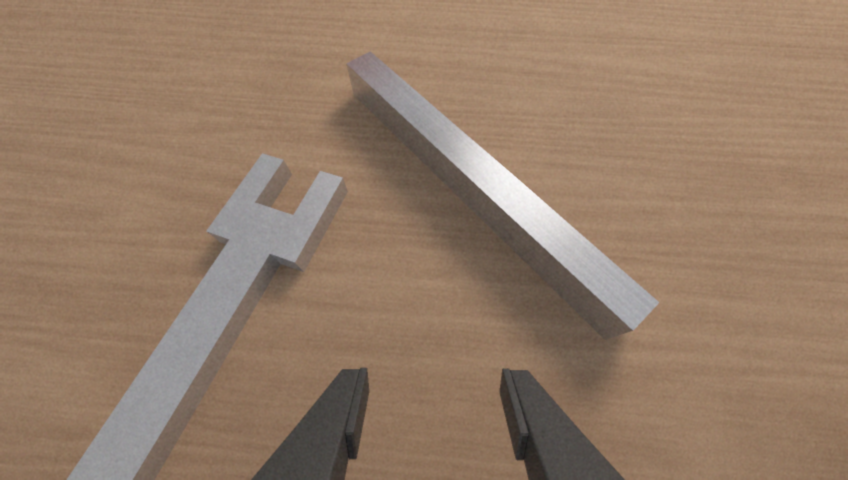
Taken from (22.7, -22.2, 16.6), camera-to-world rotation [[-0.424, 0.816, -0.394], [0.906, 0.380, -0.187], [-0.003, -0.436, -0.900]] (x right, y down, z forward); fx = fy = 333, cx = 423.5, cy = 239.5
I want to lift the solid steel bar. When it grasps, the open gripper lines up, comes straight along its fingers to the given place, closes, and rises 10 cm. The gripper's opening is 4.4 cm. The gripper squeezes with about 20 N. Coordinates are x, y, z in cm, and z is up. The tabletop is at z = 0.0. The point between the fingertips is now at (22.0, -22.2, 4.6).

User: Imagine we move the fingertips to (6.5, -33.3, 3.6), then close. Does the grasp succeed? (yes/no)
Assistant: no

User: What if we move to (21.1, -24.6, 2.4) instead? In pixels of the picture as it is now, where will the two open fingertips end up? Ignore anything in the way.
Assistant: (337, 333) and (442, 334)

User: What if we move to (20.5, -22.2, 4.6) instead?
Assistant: (389, 337) and (514, 338)

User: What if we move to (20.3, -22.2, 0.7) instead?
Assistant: (399, 348) and (495, 349)

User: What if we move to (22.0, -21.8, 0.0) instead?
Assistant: (390, 388) and (487, 389)

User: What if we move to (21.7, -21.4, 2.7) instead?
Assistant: (398, 385) and (512, 385)

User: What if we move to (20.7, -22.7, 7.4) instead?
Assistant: (360, 319) and (519, 320)

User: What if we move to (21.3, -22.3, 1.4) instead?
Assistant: (386, 367) and (489, 367)
